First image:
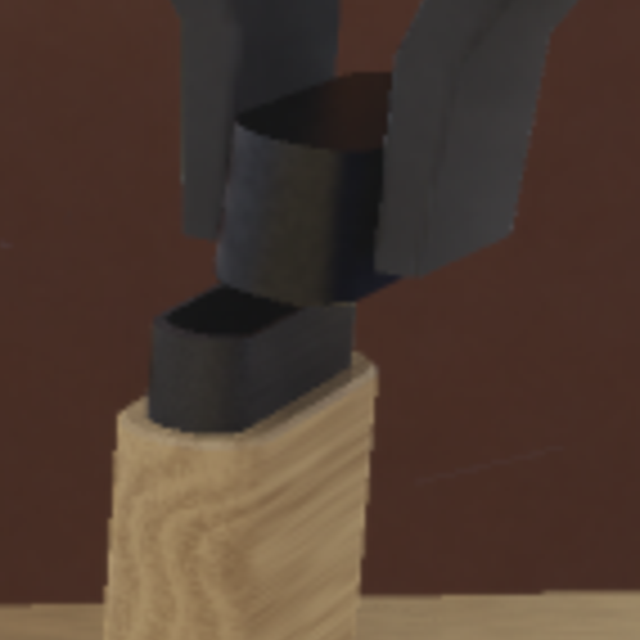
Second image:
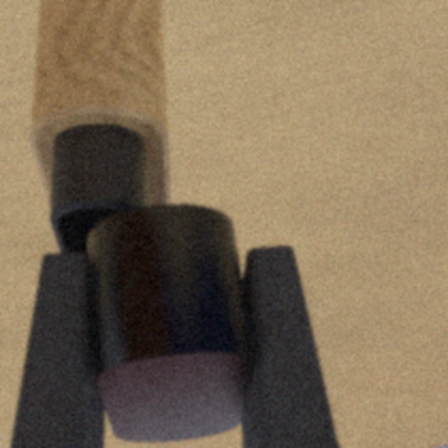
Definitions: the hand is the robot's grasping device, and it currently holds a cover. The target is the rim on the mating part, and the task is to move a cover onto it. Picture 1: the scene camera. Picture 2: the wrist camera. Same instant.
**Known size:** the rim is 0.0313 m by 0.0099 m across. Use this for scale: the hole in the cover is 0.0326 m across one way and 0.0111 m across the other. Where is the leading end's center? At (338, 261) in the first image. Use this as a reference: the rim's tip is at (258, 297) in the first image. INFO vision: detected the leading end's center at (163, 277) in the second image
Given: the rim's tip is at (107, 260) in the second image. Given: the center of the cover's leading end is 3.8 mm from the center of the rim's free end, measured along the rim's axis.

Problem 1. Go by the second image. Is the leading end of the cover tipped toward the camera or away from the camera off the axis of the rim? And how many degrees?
2 degrees away
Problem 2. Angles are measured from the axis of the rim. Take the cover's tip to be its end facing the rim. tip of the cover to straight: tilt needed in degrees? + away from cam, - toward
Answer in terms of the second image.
-2°
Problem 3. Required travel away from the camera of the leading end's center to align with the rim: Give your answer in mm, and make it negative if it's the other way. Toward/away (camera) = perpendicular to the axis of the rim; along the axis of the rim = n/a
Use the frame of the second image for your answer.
3.9
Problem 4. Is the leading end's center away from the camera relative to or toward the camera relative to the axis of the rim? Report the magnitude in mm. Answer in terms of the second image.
3.9 mm toward
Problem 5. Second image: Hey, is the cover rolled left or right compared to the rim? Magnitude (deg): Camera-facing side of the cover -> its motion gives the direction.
1 degree right
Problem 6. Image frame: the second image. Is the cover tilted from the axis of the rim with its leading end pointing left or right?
left
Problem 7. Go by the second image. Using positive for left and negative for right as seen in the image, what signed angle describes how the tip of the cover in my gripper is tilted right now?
4°
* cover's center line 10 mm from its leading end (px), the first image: (354, 157)
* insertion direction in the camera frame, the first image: [-0.05, 0.96, 0.26]
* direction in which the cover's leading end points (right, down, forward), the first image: [-0.12, 0.96, 0.27]
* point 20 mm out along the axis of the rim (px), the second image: (107, 431)
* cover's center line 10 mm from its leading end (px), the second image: (172, 364)
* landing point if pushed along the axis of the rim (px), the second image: (162, 245)
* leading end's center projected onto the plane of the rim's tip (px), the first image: (335, 300)
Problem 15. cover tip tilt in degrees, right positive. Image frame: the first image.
-4
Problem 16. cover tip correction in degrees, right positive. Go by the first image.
4
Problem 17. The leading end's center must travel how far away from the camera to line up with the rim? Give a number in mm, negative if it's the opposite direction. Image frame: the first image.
-0.9
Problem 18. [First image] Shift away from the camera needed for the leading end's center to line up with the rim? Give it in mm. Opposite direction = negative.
-0.9
